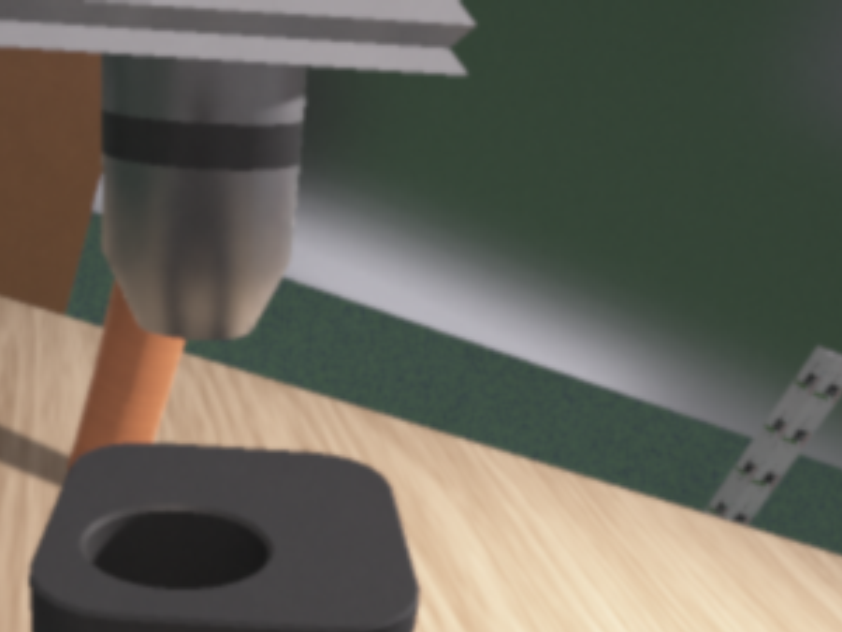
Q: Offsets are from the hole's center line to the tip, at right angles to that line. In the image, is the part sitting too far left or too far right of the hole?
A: Right
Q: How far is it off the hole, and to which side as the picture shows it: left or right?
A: 0.9 mm to the right
